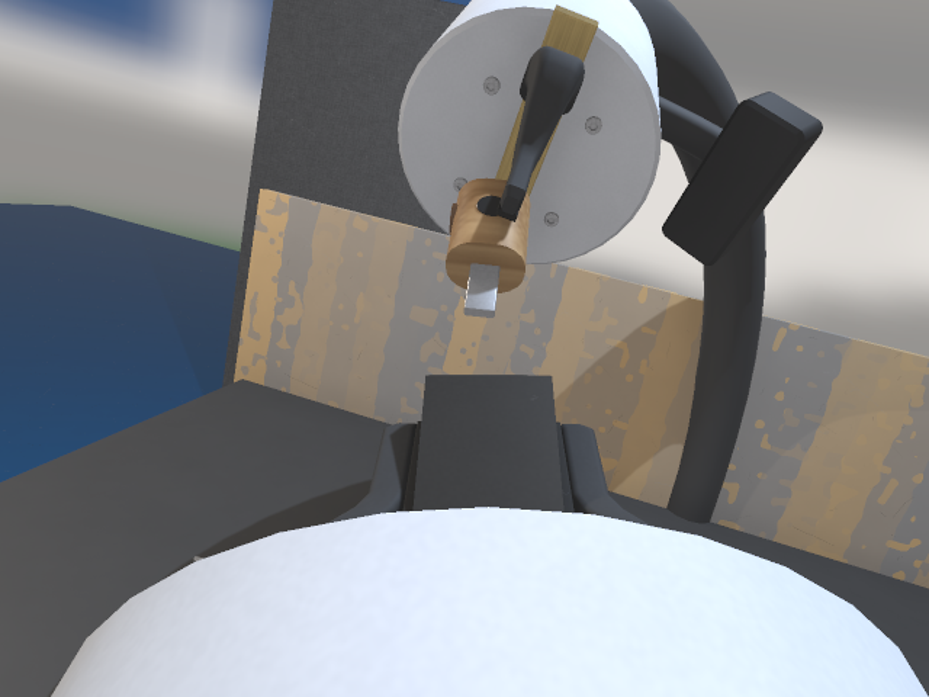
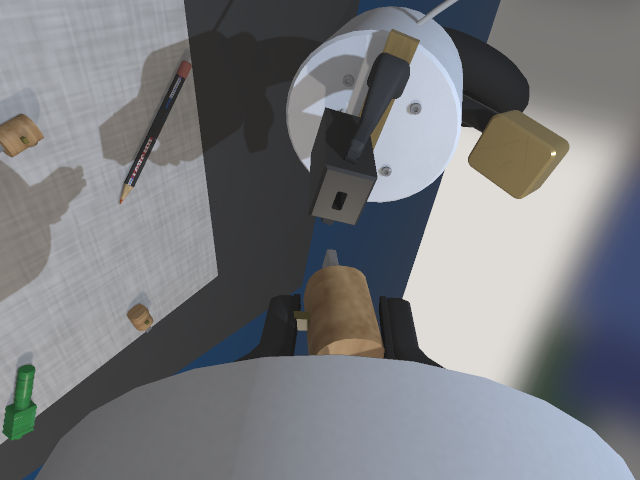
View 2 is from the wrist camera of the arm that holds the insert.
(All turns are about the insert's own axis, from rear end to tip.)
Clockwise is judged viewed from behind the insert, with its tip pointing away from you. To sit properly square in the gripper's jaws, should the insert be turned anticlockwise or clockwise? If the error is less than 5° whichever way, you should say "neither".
anticlockwise

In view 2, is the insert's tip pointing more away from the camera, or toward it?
away

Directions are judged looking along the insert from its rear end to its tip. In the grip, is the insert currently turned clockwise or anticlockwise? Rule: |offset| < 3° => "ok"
clockwise

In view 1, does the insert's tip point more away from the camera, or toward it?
toward

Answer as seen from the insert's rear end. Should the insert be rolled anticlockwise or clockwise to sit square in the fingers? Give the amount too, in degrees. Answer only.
anticlockwise, 13°
